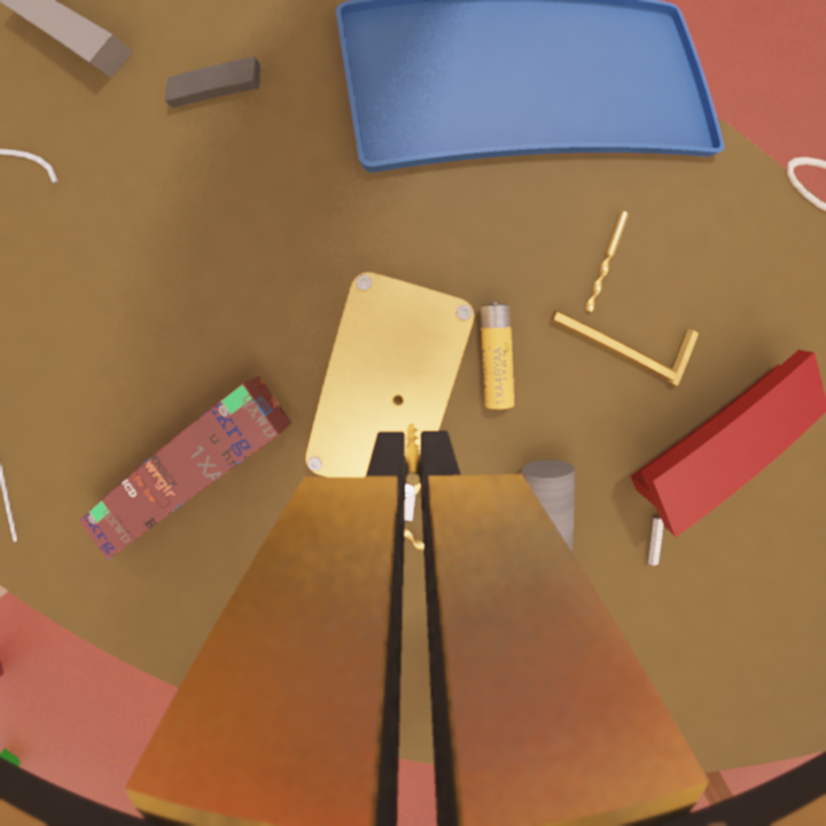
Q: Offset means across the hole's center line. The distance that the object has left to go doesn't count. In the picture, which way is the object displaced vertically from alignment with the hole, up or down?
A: Down

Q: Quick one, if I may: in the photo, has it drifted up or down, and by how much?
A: Down, 5.1 mm

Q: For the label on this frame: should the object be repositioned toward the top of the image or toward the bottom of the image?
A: Top

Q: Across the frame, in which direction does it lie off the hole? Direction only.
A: right

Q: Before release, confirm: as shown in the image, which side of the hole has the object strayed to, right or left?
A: Right
